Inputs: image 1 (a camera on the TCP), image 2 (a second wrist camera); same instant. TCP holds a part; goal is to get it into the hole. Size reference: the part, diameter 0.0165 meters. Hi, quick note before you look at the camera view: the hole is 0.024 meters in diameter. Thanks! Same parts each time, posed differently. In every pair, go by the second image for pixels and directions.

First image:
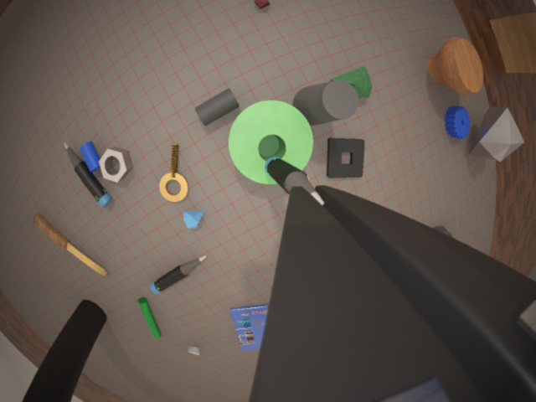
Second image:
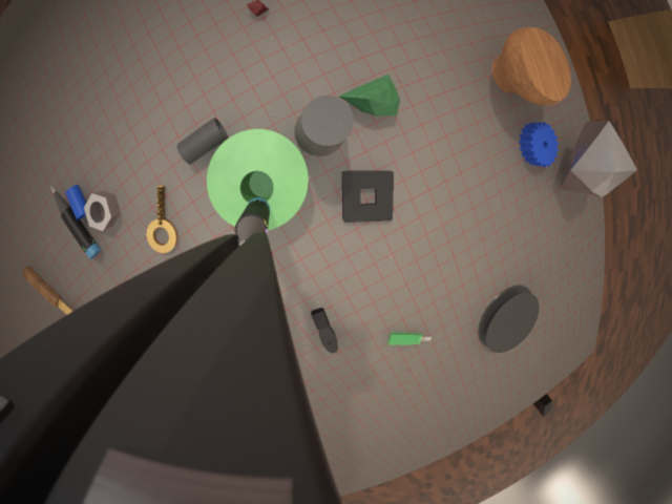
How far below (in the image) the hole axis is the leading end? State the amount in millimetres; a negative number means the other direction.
15
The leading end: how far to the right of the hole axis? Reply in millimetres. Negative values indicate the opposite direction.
1
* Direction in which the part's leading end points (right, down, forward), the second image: [-0.20, -0.32, 0.93]

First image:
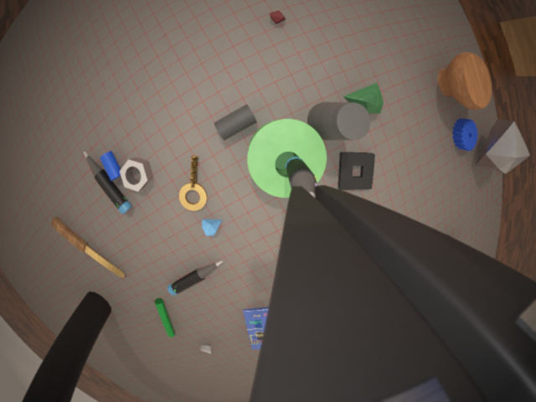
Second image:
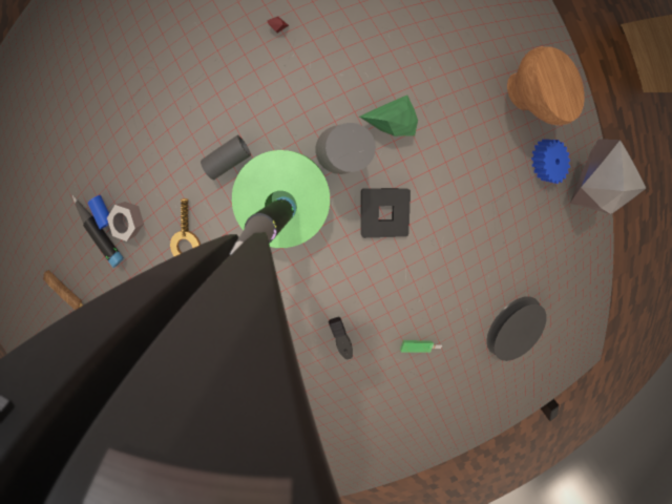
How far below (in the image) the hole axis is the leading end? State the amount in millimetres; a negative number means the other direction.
-1
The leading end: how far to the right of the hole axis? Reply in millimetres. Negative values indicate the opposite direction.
4
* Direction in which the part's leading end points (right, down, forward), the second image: [0.03, -0.32, 0.95]

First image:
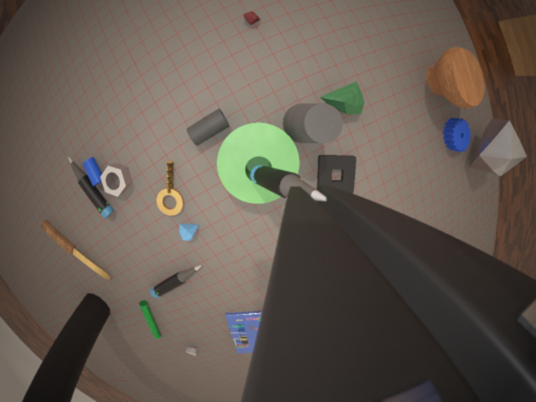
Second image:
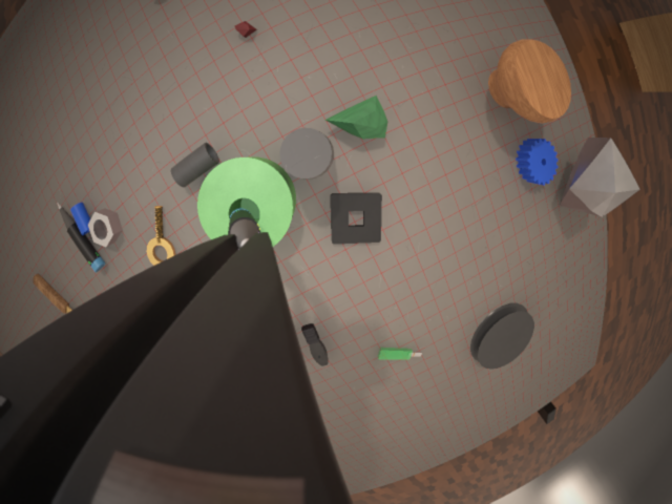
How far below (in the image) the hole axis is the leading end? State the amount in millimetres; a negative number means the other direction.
2
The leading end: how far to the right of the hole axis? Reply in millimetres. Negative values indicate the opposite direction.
0
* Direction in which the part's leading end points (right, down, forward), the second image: [-0.35, -0.22, 0.91]
